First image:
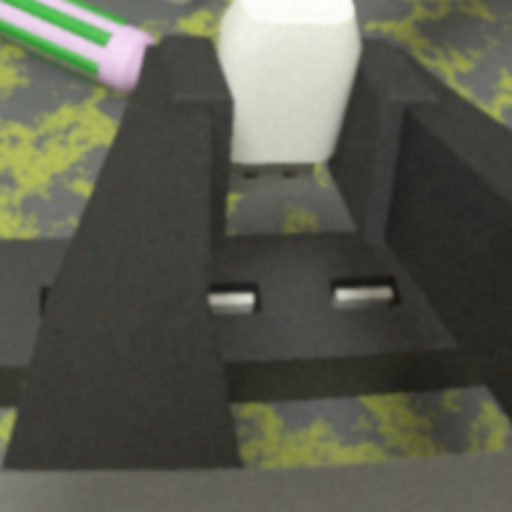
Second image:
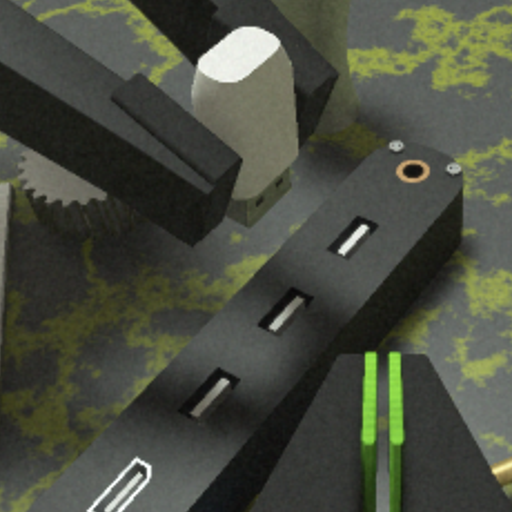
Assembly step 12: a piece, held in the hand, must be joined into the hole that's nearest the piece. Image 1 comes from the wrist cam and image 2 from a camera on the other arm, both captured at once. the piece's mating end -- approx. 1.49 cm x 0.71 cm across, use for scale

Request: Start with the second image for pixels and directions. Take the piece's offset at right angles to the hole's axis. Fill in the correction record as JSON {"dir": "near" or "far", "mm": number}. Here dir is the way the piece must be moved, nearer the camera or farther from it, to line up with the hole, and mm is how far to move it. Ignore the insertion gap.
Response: {"dir": "far", "mm": 2.0}
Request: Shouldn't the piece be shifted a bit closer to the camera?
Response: No
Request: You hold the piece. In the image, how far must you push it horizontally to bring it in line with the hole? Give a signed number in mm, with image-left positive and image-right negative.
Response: -1.1 mm
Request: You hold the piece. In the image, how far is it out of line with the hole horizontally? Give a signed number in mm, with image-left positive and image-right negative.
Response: +1.1 mm
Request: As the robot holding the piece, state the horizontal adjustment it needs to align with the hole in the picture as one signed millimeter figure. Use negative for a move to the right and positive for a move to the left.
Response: -1.1 mm
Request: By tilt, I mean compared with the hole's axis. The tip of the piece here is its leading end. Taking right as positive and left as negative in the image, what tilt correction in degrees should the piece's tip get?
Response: 3°
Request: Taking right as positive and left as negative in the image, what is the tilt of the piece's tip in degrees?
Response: -3°
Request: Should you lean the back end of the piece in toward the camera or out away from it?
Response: away
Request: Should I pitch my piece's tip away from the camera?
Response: No.
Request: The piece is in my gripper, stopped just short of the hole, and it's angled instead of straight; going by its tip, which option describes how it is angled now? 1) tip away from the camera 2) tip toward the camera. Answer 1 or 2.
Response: 1
